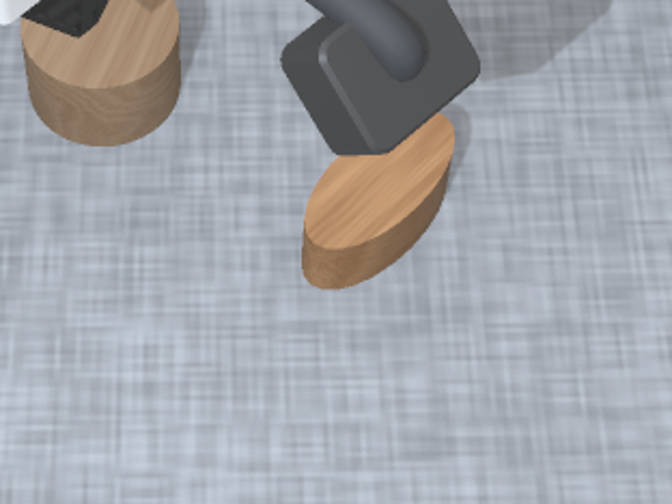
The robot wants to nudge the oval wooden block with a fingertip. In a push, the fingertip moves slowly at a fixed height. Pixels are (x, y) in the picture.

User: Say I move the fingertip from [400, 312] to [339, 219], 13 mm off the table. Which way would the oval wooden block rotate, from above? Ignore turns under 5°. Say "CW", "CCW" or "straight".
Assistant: CW

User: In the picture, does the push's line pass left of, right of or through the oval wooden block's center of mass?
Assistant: Left of it

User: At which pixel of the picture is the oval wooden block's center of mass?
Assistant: [377, 199]

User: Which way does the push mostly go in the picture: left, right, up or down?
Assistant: up
